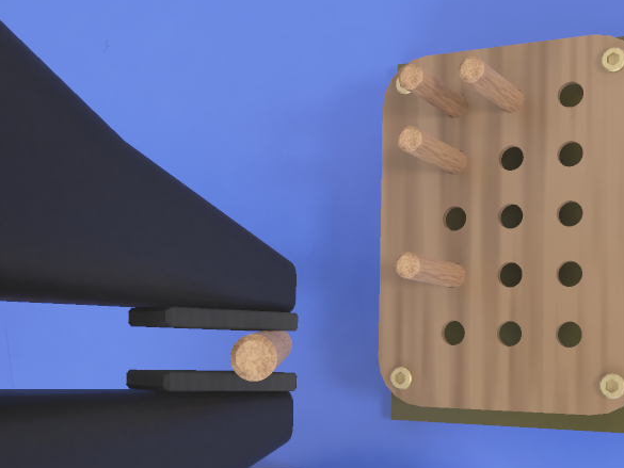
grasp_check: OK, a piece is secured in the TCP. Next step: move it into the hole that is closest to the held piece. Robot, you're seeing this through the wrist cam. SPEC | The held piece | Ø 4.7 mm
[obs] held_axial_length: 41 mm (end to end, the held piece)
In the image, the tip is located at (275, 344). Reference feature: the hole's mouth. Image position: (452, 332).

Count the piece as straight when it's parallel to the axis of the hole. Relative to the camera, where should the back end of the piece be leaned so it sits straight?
Away from the camera
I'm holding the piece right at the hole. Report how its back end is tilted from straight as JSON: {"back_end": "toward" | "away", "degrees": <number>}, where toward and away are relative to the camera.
{"back_end": "toward", "degrees": 27}
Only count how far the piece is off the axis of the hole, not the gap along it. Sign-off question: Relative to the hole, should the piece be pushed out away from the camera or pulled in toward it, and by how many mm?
In toward the camera, 0.6 mm
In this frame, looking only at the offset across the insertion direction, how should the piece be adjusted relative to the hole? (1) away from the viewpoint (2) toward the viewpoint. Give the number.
2
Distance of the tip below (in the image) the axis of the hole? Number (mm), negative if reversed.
3.5
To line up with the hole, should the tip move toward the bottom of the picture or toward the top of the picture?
Up
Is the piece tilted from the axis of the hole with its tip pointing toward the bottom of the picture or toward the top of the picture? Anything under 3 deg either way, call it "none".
none
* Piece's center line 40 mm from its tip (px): (253, 357)
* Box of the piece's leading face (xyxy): [262, 331, 287, 356]
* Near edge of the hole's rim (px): (464, 333)
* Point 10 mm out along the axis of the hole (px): (434, 331)
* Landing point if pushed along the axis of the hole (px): (449, 350)
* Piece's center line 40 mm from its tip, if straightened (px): (85, 337)
